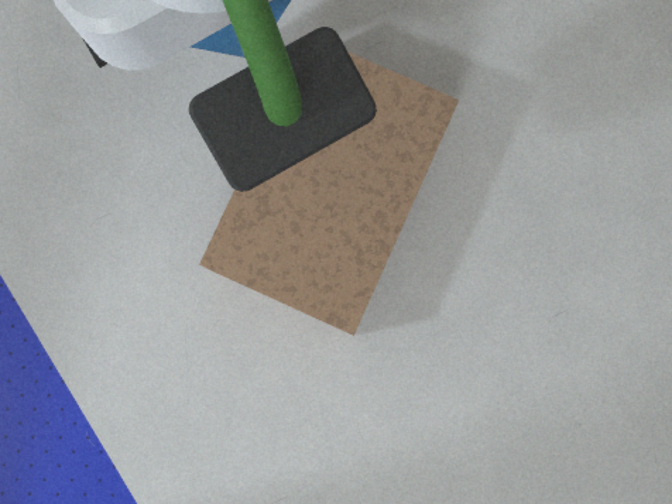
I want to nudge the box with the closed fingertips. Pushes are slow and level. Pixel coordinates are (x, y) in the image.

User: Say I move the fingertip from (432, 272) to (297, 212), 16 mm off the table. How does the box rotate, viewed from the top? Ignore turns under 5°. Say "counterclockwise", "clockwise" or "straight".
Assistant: clockwise
